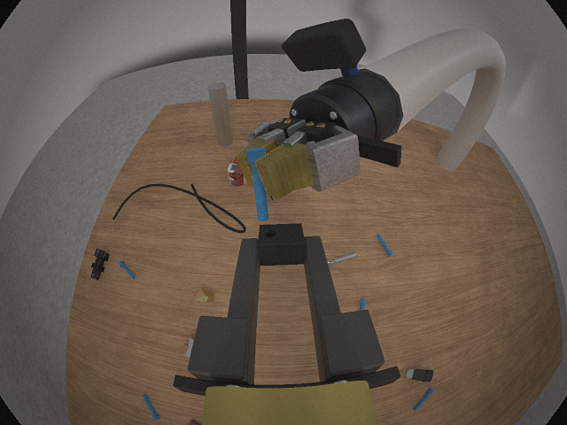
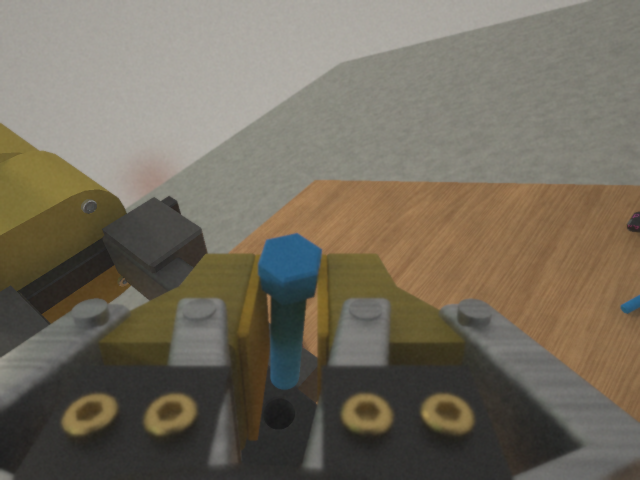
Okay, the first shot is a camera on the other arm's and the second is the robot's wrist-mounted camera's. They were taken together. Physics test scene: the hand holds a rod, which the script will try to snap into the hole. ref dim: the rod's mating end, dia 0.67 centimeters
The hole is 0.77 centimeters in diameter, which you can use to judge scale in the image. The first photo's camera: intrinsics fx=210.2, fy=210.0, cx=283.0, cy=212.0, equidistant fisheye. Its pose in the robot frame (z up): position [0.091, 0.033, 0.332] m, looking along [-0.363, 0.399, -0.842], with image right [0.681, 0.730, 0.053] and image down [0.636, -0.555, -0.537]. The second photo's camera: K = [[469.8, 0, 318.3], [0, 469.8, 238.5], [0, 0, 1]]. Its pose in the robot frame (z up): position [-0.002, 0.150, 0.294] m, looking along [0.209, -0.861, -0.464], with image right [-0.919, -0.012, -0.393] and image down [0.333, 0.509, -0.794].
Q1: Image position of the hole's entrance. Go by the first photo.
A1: (270, 233)
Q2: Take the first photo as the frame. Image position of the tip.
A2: (263, 219)
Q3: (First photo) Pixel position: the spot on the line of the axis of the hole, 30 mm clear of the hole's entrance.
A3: (267, 190)
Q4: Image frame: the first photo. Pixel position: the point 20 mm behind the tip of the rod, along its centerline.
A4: (259, 188)
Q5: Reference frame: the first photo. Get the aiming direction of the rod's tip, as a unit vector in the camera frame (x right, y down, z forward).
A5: [0.06, 0.90, 0.44]
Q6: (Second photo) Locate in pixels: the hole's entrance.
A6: (279, 413)
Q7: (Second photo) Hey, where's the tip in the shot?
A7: (284, 377)
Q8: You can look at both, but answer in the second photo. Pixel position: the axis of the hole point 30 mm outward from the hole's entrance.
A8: (273, 350)
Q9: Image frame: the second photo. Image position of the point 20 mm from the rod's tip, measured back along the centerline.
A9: (287, 330)
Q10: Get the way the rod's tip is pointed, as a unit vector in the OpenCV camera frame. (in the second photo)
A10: [-0.08, 0.68, 0.73]
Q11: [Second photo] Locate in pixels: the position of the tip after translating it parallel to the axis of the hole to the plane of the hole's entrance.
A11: (286, 398)
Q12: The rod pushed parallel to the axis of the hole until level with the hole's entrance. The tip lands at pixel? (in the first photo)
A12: (264, 234)
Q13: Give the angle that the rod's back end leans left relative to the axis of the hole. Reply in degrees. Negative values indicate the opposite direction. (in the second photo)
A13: -3
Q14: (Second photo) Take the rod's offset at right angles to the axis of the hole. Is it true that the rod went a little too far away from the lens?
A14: Yes
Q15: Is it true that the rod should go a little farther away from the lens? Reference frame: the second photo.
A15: No
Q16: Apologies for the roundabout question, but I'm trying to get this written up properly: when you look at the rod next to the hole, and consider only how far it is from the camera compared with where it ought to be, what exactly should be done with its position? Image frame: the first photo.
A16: Move it farther from the camera
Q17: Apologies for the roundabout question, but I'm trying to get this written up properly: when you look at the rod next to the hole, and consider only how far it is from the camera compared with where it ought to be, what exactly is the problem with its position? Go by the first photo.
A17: It's too close to the camera
